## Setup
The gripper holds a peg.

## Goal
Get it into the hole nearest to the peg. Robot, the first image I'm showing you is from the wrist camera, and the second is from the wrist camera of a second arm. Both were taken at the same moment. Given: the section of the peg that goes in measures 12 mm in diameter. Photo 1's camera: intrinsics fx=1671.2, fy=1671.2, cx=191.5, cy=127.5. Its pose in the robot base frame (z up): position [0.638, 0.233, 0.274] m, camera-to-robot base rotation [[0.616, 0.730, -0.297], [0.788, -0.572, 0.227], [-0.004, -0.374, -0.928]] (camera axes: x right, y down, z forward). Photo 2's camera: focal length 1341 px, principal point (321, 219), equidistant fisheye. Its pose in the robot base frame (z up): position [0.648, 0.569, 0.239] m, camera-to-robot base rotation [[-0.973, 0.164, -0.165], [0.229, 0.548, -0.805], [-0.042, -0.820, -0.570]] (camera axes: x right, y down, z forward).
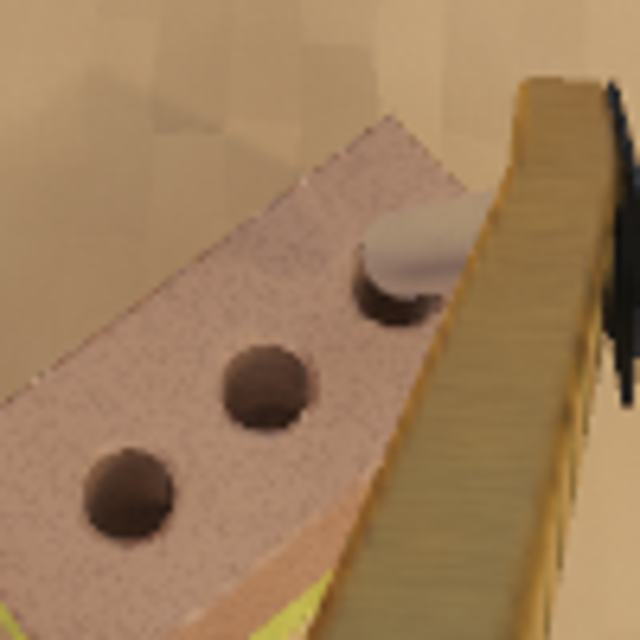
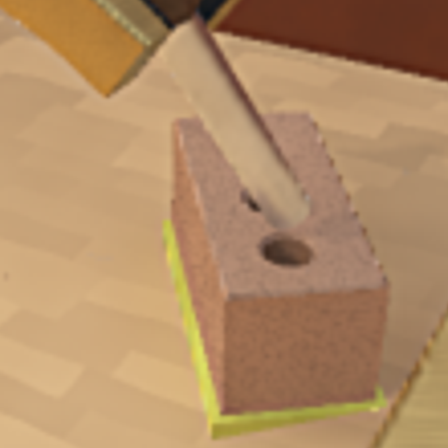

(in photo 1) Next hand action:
Tilt the peg's tail end 26° to the left and 16° away from the viewer, pivoting on its tip. Then push it straight in.
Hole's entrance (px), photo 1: (396, 281)
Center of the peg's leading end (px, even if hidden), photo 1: (399, 254)
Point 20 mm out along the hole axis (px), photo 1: (401, 226)
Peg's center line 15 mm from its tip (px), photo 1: (450, 245)
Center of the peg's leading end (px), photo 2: (289, 212)
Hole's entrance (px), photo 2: (288, 249)
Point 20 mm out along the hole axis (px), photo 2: (293, 181)
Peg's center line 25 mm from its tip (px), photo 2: (248, 145)
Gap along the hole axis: 11.0 mm
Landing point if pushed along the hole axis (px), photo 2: (287, 248)
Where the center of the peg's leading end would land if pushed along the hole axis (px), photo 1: (397, 283)
